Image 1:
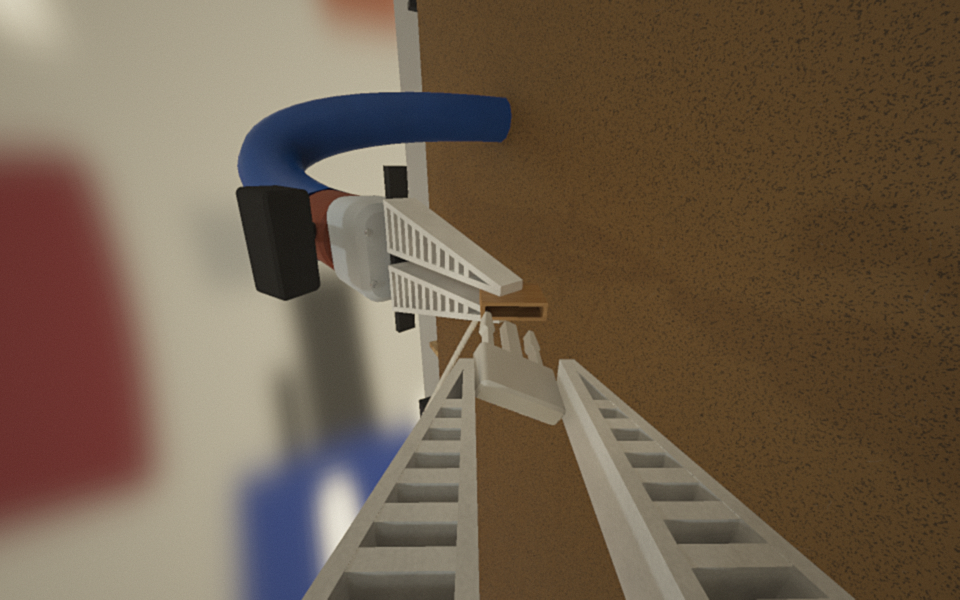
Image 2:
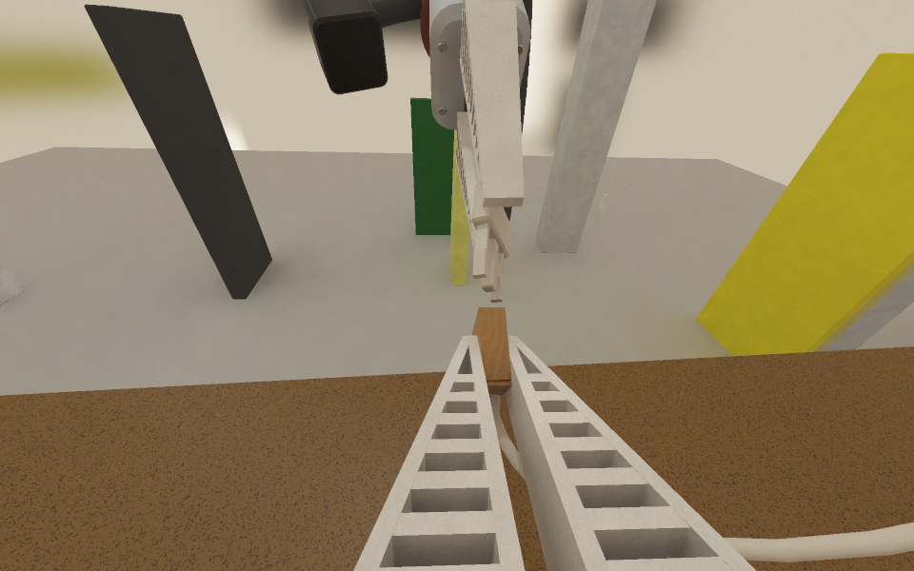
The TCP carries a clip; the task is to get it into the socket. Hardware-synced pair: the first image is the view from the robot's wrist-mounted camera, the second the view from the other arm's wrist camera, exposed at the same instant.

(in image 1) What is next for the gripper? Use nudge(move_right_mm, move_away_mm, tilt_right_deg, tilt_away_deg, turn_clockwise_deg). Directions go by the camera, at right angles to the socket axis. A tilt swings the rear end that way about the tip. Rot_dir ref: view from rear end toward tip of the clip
nudge(4.1, 0.2, 2, -6, -26)
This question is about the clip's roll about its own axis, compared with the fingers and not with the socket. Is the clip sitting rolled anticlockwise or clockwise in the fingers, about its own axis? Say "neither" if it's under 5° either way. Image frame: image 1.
Clockwise
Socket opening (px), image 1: [514, 311]
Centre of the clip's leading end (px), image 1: [507, 326]
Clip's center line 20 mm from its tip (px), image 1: [513, 358]
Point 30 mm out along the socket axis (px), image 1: [524, 347]
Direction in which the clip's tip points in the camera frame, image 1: [-0.02, -0.49, 0.87]
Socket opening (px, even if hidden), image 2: [486, 323]
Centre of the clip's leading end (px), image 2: [488, 289]
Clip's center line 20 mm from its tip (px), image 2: [491, 245]
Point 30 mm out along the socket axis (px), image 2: [482, 254]
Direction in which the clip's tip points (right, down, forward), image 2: [-0.10, 0.88, -0.47]
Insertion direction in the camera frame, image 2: [0.01, 0.88, -0.47]
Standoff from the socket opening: 11.8 mm
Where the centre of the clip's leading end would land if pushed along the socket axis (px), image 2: [490, 319]
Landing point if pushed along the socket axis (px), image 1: [504, 313]
